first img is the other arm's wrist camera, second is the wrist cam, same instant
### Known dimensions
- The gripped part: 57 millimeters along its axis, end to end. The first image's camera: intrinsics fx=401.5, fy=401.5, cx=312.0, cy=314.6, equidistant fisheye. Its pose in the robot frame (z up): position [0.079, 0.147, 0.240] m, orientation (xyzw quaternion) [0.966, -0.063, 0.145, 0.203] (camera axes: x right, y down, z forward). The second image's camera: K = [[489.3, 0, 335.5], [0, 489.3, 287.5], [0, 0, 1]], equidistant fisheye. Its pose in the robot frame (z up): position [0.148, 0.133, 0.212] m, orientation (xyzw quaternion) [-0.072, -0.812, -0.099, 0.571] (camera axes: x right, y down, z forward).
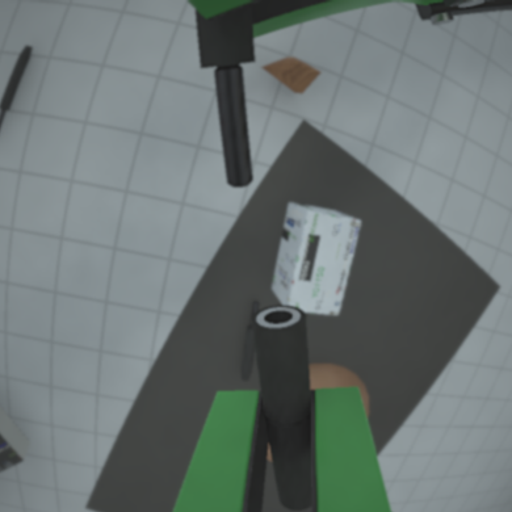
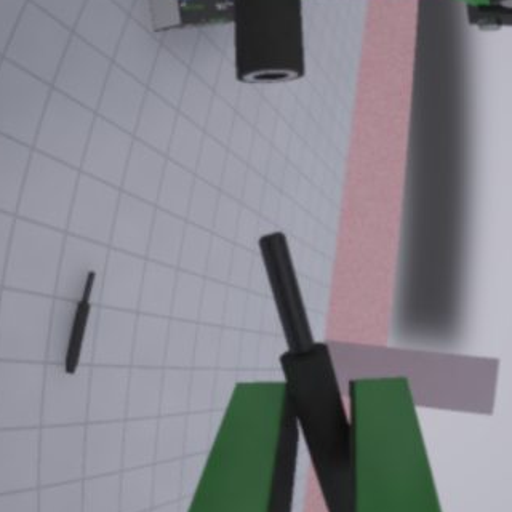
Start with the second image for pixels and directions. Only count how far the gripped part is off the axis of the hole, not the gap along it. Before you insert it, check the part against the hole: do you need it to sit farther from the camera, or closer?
Closer
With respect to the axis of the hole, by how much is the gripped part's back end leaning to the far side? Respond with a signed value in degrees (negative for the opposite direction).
-2
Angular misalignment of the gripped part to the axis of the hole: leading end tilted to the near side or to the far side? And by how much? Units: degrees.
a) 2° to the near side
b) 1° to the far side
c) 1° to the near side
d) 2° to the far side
d
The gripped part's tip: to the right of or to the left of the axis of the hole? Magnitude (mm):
1.3 mm left
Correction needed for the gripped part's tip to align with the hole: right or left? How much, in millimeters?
1.3 mm right
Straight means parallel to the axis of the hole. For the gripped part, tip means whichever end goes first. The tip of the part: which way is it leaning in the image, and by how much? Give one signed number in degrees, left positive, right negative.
11°
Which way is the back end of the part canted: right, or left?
It's canted right.
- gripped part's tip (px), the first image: (240, 184)
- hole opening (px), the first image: (278, 317)
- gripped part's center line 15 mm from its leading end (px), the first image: (229, 85)
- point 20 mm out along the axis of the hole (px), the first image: (267, 193)
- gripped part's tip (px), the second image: (270, 233)
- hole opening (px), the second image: (270, 76)
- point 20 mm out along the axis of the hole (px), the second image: (279, 226)
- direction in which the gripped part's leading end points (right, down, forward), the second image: [-0.24, -0.95, -0.20]
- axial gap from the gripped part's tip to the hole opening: 21.3 mm
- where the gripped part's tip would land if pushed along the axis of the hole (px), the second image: (260, 83)
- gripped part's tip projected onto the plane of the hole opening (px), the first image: (254, 312)
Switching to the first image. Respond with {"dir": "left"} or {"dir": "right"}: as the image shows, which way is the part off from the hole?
{"dir": "left"}
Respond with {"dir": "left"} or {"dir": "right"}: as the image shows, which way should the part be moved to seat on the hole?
{"dir": "right"}
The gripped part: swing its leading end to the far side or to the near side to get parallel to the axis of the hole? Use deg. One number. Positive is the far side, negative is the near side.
-11
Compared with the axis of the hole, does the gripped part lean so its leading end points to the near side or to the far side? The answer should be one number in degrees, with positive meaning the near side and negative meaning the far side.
-11
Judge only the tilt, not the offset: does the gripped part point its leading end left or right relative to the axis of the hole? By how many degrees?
1° right
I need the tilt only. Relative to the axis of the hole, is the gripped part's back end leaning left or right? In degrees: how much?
1° left
